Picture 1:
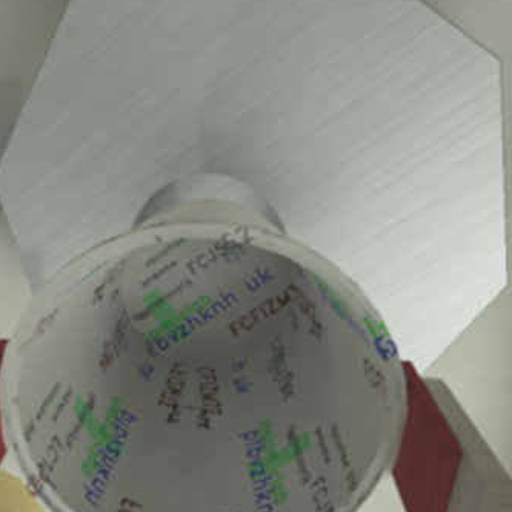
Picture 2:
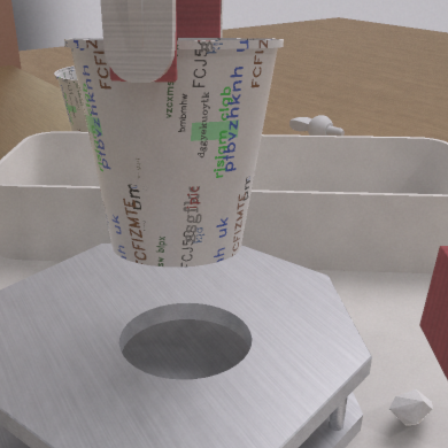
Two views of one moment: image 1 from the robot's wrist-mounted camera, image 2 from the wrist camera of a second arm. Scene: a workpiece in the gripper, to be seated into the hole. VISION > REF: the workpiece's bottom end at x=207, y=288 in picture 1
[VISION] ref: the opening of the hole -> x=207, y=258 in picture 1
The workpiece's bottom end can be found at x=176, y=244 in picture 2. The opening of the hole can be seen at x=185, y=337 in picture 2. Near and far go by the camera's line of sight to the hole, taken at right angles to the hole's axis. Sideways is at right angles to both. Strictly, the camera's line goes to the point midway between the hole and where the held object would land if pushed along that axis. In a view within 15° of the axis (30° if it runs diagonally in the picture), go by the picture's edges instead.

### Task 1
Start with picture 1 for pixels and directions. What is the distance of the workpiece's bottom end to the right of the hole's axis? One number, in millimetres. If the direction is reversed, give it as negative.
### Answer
3.4
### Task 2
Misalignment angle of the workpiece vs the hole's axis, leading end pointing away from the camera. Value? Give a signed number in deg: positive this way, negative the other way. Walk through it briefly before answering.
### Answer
Leading end at x=207, y=288
50 mm back along its center line: x=202, y=388
If it were straight, that would be at x=162, y=389
The difference has a component of 16.0 px nearer to the camera
At about 5.09 px/mm, that's 16.0 / 5.09 = 3.1 mm
Its rear end leans asin(3.1 / 50) = 4° that way, so its leading end points further from the camera
Final answer: 4
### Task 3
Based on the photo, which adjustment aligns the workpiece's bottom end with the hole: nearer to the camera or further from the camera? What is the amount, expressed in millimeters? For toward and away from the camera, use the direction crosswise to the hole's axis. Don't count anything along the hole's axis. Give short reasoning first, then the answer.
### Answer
Picture 1: leading end at x=207, y=288, hole at x=207, y=258
Picture 2: leading end at x=176, y=244, hole at x=185, y=337
Let g be the gap along the axis, d the offset away from picture 1's camera, and s the offset to the right in picture 1
s ≈ 3.4 mm
In picture 1 it looks 6.2 mm out along the axis: 0.33 g + 0.94 d - 0.02 s = 6.2
In picture 2 it looks 30.2 mm out along the axis: 0.82 g - 0.32 d + 0.47 s = 30.2
Solving: g = 33.0 mm, d = -4.9 mm
Final answer: Further, 4.9 mm
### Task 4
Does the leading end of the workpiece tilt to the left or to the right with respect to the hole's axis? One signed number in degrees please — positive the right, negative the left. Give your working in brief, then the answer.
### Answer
Leading end at x=207, y=288
50 mm back along its center line: x=202, y=388
If it were straight, that would be at x=162, y=389
The difference has a component of 35.0 px to the right
At about 5.89 px/mm, that's 35.0 / 5.89 = 5.9 mm
Its rear end leans asin(5.9 / 50) = 7° that way, so its leading end points to the left
Final answer: -7
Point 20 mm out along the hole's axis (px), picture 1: x=195, y=282
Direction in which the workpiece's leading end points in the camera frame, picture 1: [0.04, -0.48, 0.88]
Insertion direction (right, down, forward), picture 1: [0.17, -0.48, 0.86]
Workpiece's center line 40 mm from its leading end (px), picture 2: x=175, y=118
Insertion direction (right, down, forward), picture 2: [0.01, 0.87, 0.49]
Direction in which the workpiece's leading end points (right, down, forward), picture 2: [0.00, 0.93, 0.37]
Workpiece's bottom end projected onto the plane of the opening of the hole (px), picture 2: x=179, y=328
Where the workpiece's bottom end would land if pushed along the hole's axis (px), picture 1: x=226, y=248
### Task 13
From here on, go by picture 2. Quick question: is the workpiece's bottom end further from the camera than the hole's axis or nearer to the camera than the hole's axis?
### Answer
Further
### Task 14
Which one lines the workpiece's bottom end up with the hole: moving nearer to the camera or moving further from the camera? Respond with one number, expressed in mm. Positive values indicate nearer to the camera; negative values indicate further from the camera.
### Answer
5.6
